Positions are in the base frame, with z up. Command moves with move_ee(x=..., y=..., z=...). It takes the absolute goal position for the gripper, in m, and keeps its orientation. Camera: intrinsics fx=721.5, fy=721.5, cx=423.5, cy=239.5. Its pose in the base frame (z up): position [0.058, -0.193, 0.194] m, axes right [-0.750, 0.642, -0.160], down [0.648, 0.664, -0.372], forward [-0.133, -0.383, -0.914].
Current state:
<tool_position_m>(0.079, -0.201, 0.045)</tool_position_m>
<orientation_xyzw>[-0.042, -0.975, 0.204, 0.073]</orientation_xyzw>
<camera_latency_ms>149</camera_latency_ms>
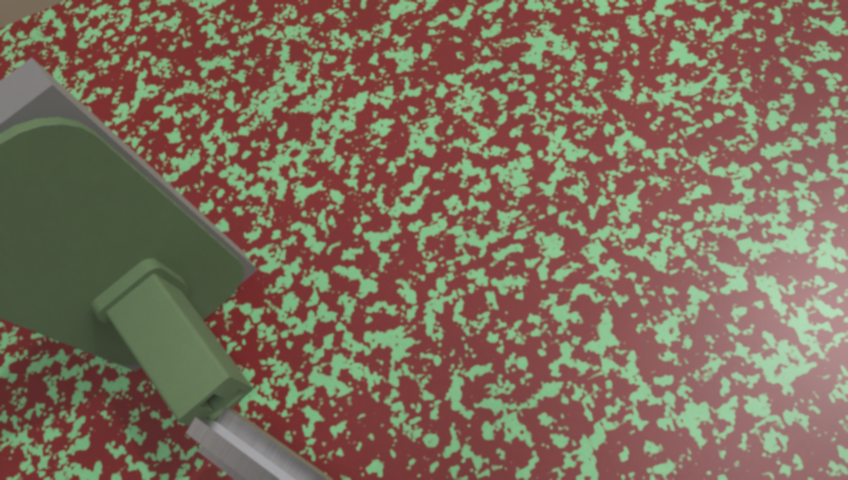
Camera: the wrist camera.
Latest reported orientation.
[-0.042, -0.975, 0.204, 0.073]

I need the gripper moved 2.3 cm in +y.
move_ee(x=0.079, y=-0.178, z=0.045)

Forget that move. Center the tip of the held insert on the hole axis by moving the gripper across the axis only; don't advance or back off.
move_ee(x=0.075, y=-0.201, z=0.041)
